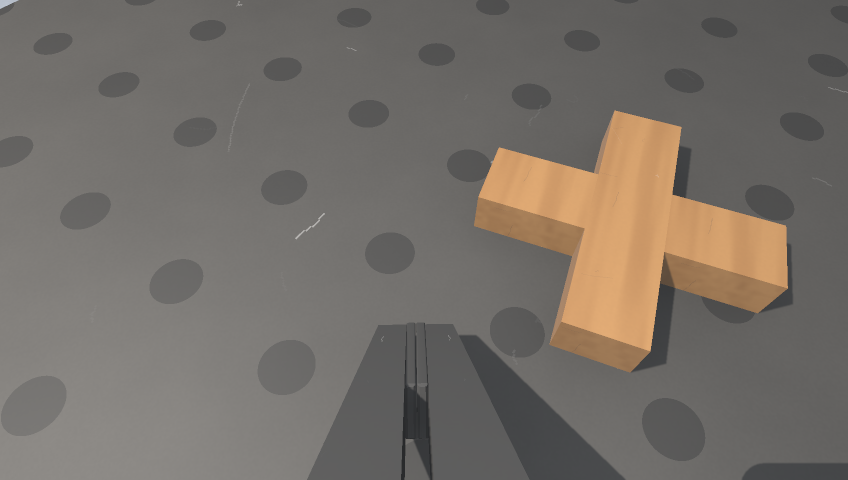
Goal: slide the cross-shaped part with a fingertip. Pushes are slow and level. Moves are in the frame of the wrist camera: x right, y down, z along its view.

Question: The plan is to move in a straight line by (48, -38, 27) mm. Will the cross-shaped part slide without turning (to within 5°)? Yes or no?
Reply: No
